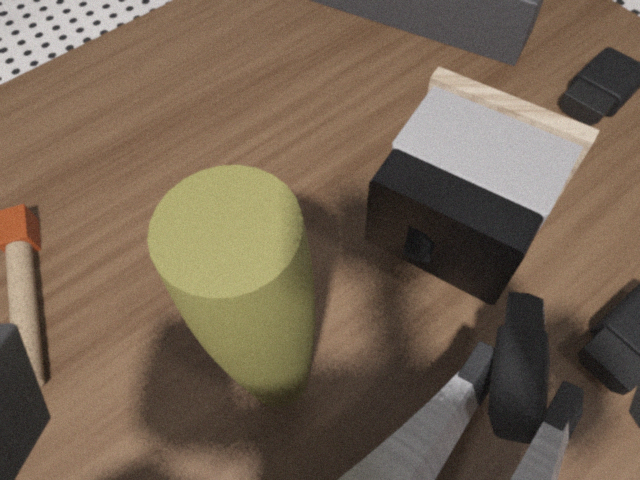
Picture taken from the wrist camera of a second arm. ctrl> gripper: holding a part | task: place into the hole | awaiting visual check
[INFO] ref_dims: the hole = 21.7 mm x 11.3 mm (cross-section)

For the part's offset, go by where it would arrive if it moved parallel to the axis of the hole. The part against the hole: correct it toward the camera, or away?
away

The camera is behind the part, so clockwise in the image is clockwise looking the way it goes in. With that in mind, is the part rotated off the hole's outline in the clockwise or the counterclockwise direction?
It's rotated off in the counterclockwise direction.

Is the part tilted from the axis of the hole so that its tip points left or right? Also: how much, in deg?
Left, 16°

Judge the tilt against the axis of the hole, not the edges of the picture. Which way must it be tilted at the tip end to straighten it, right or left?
right

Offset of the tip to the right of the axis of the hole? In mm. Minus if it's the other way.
43.7

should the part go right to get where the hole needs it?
no

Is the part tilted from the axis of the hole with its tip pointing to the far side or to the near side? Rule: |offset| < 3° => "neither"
Far side

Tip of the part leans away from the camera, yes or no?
Yes

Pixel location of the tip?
(527, 308)

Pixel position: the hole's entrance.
(418, 246)

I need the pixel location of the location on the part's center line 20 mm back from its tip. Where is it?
(522, 361)

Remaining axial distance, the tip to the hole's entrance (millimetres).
4.2 mm

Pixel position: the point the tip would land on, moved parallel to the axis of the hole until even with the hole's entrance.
(532, 299)
